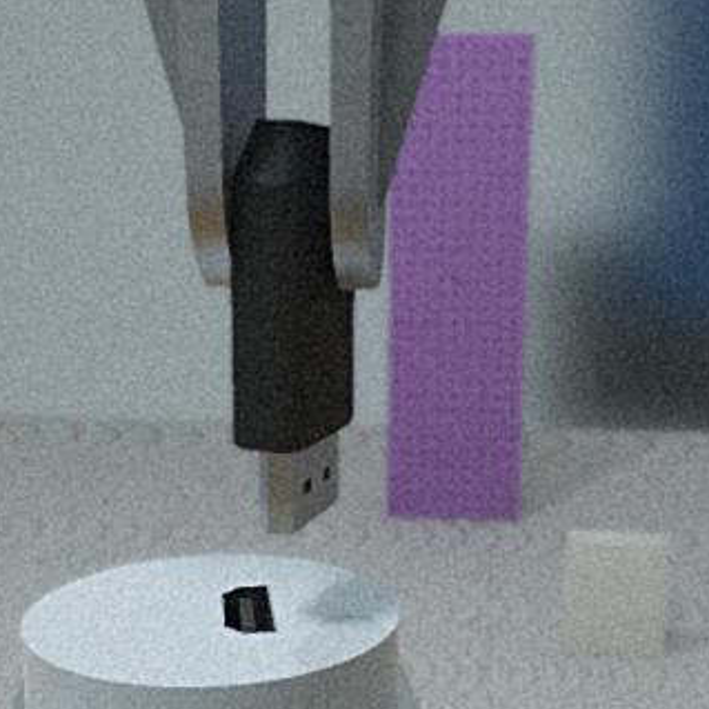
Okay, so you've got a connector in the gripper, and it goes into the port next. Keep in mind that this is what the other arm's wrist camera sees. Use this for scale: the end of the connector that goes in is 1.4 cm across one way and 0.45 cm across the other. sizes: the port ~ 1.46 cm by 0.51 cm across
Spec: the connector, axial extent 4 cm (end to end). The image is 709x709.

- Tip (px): (297, 517)
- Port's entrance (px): (247, 609)
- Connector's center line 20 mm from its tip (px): (296, 329)
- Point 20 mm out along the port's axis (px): (244, 427)
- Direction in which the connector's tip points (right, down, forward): [-0.01, 0.98, 0.20]
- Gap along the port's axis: 10.3 mm
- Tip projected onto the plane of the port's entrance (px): (297, 609)
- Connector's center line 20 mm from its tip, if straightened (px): (295, 329)

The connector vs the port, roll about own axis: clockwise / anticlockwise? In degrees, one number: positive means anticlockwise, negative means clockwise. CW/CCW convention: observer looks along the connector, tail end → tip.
-26.0

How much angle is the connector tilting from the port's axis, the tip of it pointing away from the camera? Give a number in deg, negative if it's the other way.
0.2

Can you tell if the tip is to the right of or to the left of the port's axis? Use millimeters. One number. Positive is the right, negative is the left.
5.4

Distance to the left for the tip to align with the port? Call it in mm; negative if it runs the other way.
5.4

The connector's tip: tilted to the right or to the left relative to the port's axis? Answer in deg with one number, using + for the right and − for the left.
-0.2

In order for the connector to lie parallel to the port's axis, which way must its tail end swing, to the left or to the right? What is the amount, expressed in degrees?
0.2° left
